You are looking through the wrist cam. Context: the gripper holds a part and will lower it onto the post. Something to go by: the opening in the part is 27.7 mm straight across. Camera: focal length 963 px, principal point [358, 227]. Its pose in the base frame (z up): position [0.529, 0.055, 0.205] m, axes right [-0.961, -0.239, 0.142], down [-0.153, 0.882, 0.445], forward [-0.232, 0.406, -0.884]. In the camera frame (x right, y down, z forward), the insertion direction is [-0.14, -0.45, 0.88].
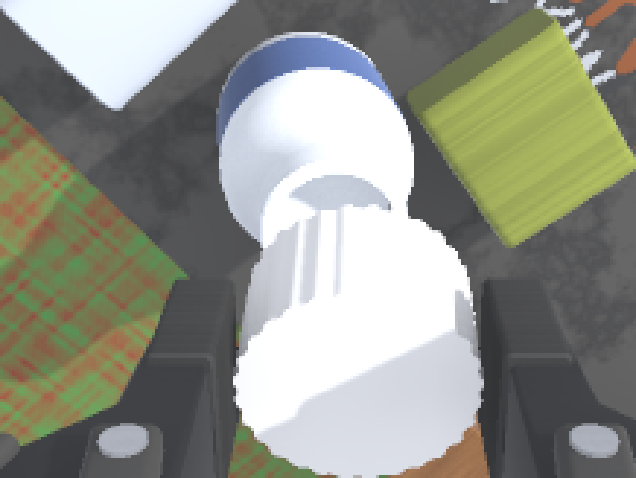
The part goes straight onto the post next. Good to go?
Not yet. Tilt the part's tail end 9.5° right and 4.4° towards the camera, pivoting on its leading end. Move the part 0.9 mm left and 2.0 mm away from the camera. Then push it straight on.

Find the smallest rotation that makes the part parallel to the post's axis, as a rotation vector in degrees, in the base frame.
[8, -6, 0]

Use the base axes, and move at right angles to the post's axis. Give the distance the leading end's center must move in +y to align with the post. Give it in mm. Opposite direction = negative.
2.2

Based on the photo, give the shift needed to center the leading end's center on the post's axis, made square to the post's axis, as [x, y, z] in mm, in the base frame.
[-0.1, 2.2, 0.0]

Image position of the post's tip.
[334, 230]

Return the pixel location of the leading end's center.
[359, 298]

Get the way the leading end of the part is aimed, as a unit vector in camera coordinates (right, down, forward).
[0.00, -0.55, 0.84]

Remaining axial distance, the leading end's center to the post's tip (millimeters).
26.7 mm

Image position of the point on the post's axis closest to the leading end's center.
[356, 311]

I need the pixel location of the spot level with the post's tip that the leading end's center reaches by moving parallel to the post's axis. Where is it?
[337, 219]
